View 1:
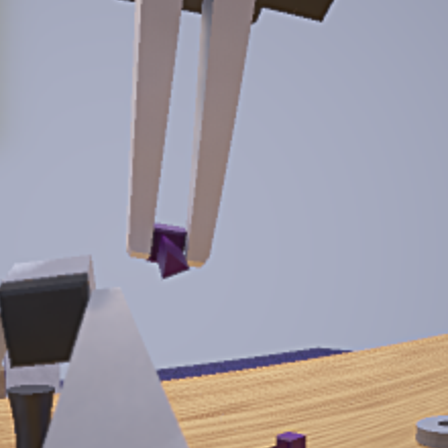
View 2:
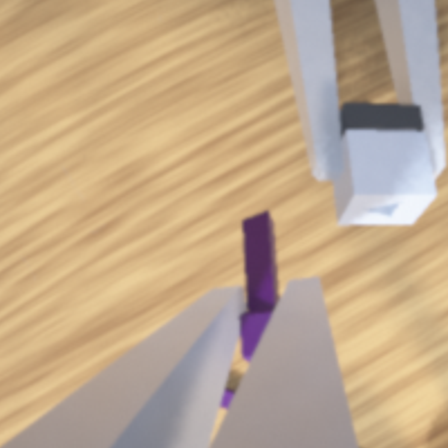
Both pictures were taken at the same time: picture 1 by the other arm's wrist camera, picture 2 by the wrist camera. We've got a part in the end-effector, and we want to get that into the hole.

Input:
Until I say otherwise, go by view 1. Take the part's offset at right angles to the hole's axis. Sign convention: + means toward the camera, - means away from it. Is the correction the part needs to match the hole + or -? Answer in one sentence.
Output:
The correction is -.
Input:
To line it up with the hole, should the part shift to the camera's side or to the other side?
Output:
the other side
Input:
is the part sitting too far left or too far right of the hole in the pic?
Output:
too far right
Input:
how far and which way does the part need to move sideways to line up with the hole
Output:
31.4 mm left
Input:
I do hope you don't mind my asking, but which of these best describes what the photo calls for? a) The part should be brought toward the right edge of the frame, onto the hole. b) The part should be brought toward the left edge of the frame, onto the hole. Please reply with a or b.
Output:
b
